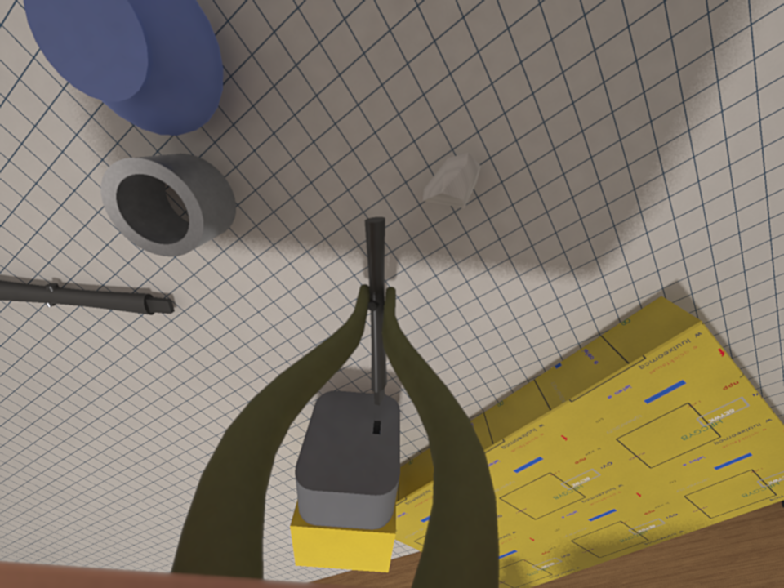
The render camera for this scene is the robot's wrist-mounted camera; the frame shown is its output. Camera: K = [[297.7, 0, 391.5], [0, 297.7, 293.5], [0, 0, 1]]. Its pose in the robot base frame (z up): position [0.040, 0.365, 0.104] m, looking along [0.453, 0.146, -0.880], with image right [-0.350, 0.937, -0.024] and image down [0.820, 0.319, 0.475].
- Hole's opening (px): (377, 427)
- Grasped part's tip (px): (379, 400)
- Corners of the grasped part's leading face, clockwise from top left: (379, 394), (384, 395), (379, 406), (374, 404)
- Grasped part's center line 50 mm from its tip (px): (376, 288)
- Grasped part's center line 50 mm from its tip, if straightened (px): (390, 292)
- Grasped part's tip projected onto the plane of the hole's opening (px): (377, 424)
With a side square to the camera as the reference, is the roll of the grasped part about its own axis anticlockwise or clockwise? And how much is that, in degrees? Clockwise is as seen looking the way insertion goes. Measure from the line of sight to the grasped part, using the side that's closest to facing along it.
Clockwise, 23°
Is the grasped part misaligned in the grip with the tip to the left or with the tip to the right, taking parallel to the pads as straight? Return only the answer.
Right
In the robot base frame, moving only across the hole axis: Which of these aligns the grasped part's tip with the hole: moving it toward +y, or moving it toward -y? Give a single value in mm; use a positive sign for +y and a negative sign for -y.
0.0
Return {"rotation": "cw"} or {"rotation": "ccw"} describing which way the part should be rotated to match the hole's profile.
{"rotation": "ccw"}
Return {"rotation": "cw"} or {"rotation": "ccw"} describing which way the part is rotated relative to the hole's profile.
{"rotation": "cw"}
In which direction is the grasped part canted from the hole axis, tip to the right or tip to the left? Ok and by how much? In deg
Right, 5°
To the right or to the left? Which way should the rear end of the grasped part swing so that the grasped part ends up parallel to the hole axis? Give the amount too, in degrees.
Right, 5°
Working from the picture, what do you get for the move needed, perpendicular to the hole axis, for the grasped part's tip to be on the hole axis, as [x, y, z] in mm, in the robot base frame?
[0.0, 0.0, 1.3]
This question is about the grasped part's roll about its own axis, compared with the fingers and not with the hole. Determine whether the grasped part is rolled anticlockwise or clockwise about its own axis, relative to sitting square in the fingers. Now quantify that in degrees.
Clockwise, 18°
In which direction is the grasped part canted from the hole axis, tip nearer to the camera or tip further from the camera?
Nearer
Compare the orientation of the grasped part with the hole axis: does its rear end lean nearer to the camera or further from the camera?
Further
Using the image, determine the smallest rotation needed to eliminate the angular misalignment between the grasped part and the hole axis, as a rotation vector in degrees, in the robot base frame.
[-1, 3, -5]
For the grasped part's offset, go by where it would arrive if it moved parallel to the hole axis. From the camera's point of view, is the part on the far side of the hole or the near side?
The far side
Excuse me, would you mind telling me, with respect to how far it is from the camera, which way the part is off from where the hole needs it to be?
Too far from the camera
